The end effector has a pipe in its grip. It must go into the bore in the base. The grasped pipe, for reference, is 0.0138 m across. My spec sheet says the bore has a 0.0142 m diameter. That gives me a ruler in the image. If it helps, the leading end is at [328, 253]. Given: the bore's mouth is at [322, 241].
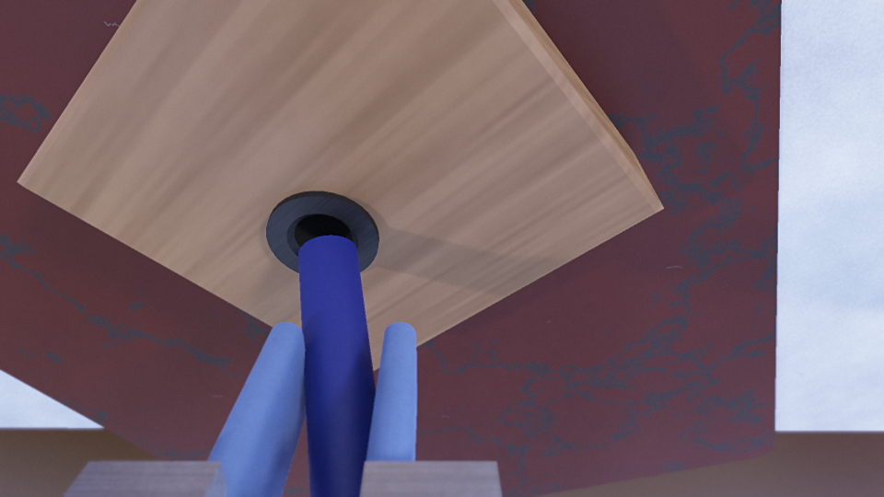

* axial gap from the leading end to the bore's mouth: 3.8 mm
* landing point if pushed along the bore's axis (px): [330, 243]
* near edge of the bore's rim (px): [327, 219]
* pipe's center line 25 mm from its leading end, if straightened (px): [310, 338]
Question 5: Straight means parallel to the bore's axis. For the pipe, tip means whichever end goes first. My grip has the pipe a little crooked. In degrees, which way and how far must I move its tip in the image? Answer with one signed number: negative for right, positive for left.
-13°
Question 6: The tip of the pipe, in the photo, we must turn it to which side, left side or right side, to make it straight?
right
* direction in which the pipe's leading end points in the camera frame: [-0.19, -0.79, 0.58]
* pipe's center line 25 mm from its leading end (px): [336, 348]
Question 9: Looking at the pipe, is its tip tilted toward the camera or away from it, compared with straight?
toward
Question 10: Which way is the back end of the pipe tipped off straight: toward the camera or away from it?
The back end is tipped away from the camera.
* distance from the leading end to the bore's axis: 1.9 mm
